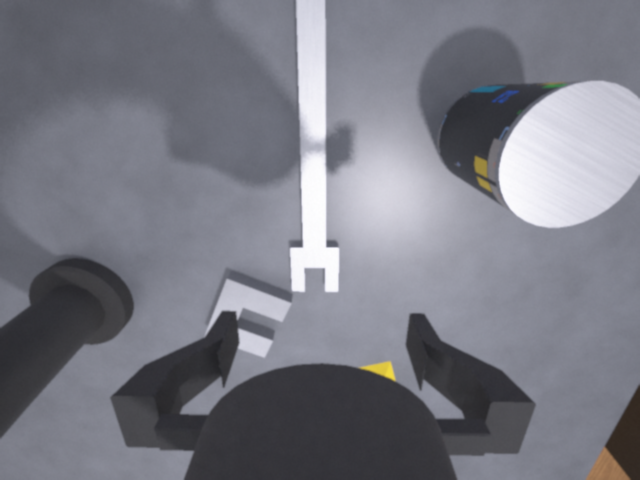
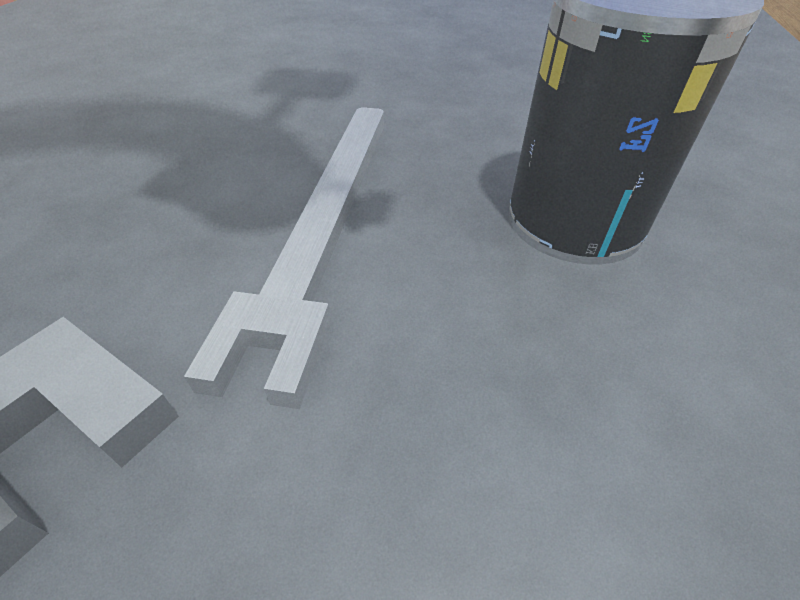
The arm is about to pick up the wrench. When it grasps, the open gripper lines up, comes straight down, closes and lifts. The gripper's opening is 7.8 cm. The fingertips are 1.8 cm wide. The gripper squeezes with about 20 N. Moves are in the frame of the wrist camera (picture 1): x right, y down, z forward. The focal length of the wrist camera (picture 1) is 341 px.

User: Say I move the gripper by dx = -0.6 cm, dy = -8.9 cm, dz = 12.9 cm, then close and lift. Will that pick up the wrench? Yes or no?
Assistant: Yes

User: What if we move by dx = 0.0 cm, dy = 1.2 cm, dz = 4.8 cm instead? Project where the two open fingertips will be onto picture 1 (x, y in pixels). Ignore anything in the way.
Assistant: (257, 327) and (387, 329)

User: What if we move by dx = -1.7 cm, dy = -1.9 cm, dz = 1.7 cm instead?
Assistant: (212, 281) and (365, 283)
